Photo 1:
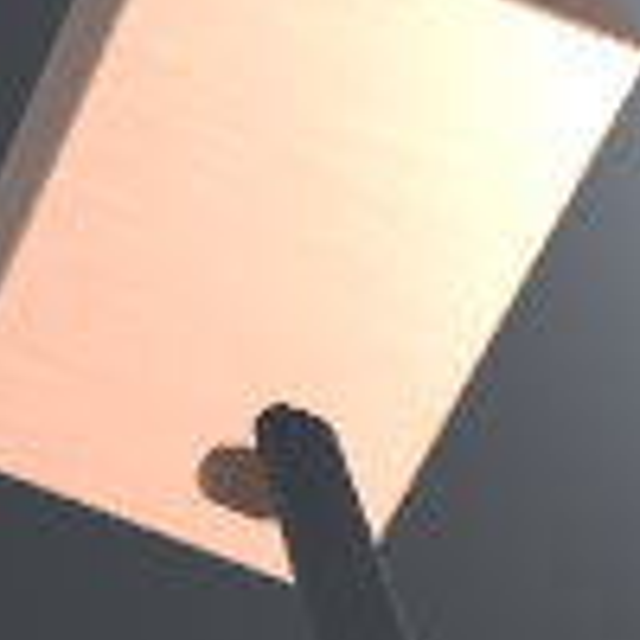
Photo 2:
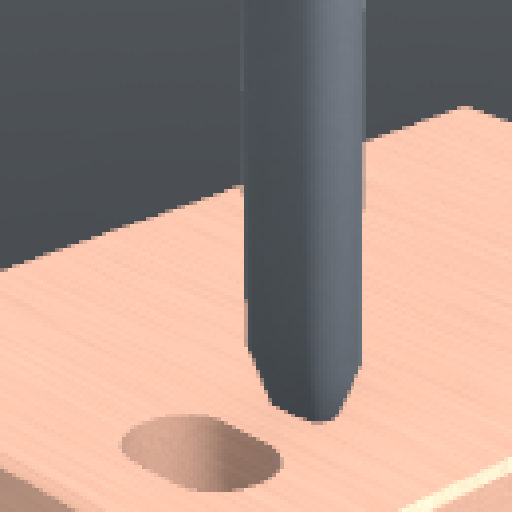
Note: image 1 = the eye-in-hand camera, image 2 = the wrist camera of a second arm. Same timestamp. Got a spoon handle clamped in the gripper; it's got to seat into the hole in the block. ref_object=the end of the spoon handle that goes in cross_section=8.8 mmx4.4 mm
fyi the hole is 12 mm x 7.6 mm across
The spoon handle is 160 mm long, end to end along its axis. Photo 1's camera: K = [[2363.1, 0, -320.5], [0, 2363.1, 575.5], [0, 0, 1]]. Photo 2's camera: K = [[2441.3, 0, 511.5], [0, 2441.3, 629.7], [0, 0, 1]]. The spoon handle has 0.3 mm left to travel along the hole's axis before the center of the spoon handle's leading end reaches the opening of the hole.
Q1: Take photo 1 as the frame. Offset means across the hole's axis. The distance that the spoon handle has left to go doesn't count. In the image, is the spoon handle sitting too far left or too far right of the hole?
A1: Right
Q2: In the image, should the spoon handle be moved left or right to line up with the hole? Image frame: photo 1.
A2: Left
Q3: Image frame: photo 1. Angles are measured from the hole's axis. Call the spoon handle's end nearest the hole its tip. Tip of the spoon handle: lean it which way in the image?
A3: Right
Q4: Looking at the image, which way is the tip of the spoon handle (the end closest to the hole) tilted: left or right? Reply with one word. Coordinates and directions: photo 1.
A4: left
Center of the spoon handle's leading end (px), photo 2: (303, 406)
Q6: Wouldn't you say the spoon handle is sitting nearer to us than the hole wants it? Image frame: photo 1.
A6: Yes
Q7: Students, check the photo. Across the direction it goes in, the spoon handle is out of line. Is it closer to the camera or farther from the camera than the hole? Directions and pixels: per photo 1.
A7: Closer
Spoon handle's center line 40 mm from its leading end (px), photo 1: (343, 587)
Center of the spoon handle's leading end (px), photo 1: (289, 418)
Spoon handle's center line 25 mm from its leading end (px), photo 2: (302, 41)
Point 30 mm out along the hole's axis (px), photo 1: (268, 613)
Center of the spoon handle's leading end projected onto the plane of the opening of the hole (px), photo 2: (303, 410)
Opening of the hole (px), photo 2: (200, 452)
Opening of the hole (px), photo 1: (251, 483)
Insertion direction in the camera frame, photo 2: [0.01, 0.84, 0.53]
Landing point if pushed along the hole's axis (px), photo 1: (289, 417)
